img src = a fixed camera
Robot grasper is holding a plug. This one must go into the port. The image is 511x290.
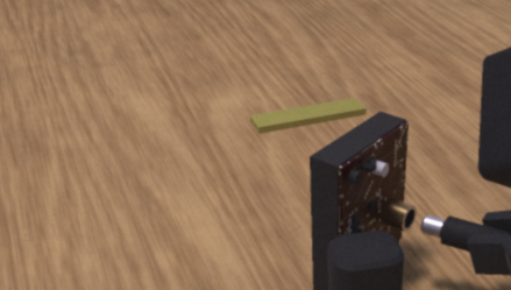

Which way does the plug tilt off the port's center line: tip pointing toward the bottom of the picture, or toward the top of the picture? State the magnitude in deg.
down, 5°
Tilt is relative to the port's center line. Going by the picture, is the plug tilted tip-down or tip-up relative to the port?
tip-down
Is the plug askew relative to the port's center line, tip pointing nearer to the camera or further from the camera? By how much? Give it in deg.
nearer, 7°
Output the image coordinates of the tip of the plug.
[423, 223]
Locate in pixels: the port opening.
[409, 218]
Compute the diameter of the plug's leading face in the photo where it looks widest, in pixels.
13 px
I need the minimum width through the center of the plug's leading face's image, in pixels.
4 px
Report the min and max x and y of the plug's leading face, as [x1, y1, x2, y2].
[420, 217, 425, 230]
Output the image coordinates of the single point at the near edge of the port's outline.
[405, 217]
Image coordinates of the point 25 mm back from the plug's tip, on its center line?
[463, 234]
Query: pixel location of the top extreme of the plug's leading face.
[425, 217]
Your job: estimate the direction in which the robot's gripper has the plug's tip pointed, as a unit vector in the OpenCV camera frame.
[-0.91, -0.28, 0.31]
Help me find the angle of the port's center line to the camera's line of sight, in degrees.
66°
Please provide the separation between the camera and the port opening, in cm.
44.8 cm
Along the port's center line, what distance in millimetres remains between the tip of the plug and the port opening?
8.9 mm
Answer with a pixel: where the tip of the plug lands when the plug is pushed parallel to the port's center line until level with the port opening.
[410, 218]
